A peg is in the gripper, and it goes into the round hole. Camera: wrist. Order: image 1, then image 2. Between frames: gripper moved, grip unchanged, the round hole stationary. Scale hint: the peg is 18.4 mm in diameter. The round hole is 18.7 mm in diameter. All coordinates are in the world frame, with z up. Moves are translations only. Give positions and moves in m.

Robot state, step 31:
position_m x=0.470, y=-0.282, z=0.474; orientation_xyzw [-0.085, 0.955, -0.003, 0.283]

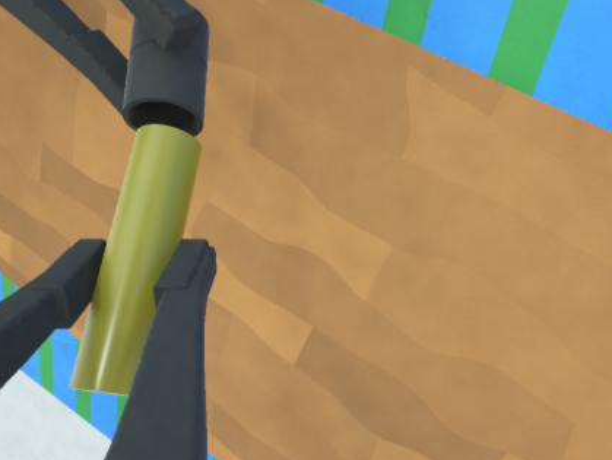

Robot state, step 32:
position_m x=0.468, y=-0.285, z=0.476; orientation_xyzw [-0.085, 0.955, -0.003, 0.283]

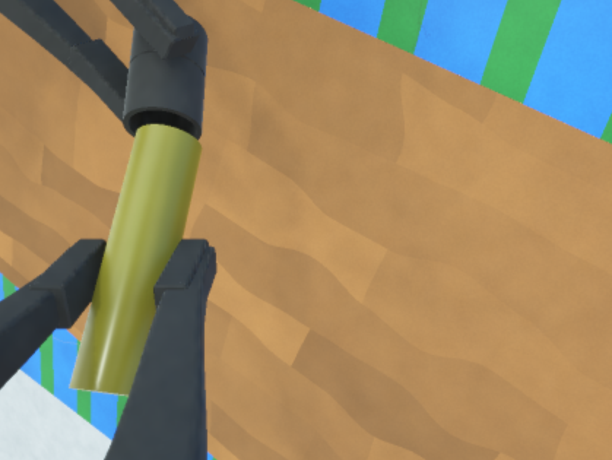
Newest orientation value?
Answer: [-0.085, 0.955, -0.003, 0.283]
